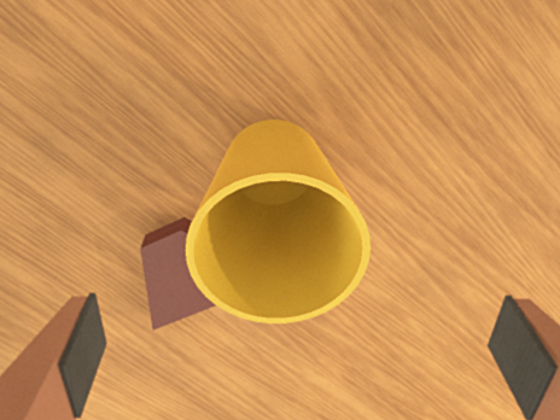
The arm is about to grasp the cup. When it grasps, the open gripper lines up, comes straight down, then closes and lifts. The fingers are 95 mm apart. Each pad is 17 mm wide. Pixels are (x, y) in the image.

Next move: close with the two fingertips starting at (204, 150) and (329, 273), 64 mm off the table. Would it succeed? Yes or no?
Yes
